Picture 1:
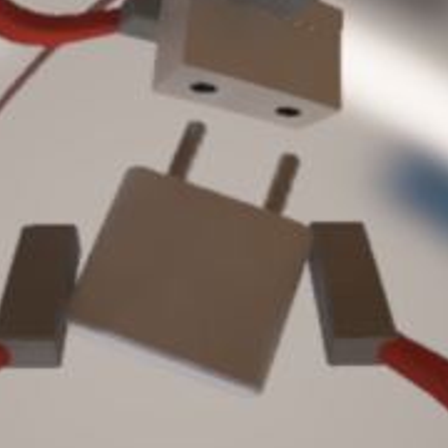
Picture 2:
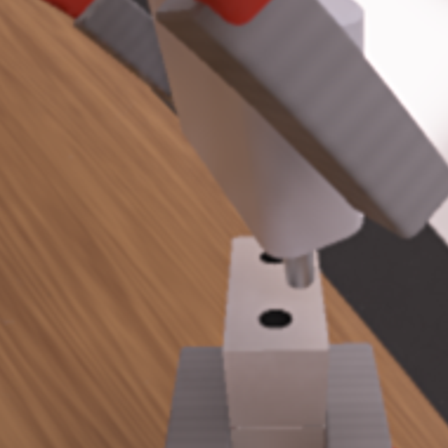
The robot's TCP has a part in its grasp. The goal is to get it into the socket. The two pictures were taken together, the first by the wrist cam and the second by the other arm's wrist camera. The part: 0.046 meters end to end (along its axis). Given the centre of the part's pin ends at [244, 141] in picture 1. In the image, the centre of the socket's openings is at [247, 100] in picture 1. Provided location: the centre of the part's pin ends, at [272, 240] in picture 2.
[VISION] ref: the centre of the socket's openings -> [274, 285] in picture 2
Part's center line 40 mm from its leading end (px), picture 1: [171, 332]
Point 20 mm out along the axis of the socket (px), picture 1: [239, 197]
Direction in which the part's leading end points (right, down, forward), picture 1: [0.35, -0.90, 0.25]
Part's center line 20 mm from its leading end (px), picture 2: [259, 142]
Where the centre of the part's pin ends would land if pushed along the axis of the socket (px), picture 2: [274, 285]
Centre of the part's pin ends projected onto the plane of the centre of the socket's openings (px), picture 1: [247, 100]
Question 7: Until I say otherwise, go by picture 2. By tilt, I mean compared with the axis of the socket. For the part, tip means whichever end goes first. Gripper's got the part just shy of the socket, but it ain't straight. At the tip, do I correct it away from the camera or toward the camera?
Toward
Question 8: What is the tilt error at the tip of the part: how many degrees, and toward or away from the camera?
18° away from the camera
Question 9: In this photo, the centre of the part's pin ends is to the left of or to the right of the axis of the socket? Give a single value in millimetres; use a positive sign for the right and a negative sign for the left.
-0.1
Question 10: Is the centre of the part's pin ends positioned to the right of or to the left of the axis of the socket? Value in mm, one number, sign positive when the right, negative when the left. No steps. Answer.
-0.1
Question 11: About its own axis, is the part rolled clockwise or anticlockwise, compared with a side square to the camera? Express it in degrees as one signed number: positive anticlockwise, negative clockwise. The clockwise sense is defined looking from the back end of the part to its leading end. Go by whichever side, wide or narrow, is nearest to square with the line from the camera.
20
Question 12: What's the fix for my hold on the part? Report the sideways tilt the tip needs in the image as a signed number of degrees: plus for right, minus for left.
-4°
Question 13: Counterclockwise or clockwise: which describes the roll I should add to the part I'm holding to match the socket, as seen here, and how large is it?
Clockwise, 24°.
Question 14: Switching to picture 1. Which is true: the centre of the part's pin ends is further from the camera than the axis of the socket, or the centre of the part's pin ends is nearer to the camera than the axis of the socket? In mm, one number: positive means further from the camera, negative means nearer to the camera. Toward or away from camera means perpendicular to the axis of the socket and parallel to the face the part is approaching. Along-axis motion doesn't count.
-0.1
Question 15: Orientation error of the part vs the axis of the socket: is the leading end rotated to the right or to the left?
Right
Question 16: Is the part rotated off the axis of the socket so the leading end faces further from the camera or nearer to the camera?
Further
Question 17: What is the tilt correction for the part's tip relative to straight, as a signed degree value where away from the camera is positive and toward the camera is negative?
-12°
